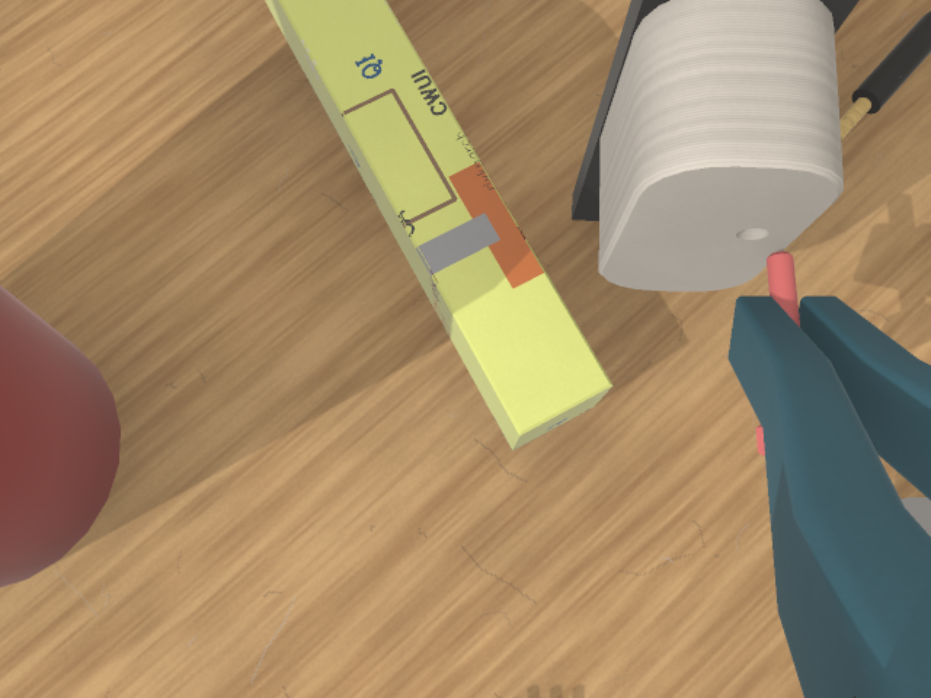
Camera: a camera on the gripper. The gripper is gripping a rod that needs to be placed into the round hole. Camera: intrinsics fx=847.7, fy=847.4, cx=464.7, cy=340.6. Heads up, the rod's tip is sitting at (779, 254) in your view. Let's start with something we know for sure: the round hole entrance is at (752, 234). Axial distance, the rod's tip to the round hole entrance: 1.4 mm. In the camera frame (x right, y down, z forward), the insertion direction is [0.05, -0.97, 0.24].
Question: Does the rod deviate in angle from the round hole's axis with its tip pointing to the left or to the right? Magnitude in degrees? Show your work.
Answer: Tip at (779, 254)
10 mm back along its center line: (784, 308)
If it were straight, that would be at (781, 308)
The difference has a component of 2.8 px to the right
At about 6.12 px/mm, that's 2.8 / 6.12 = 0.5 mm
Its rear end leans asin(0.5 / 10) = 3° that way, so its tip points to the left
So: 3 degrees left

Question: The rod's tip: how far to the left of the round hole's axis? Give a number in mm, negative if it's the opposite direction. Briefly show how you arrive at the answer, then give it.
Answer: Tip at (779, 254), round hole at (752, 234)
Gap along the axis ≈ 1.4 mm
Pushed straight in, it lands at (779, 246)
Its miss has a component of 25.9 px to the right
Scale that way ≈ 6.07 px/mm
Offset = 25.9 / 6.07 = 4.3 mm
So: -4.3

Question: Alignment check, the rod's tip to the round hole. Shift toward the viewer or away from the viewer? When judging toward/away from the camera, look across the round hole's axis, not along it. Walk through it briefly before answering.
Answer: Tip at (779, 254), round hole at (752, 234)
Gap along the axis ≈ 1.4 mm
Pushed straight in, it lands at (779, 246)
Its miss has a component of 14.0 px away from the viewer
Scale that way ≈ 2.0 px/mm
Offset = 14.0 / 2.0 = 7.0 mm
So: Toward
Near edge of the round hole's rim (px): (752, 228)
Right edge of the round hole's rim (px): (769, 233)
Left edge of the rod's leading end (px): (770, 254)
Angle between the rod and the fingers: 52 degrees
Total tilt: 3 degrees
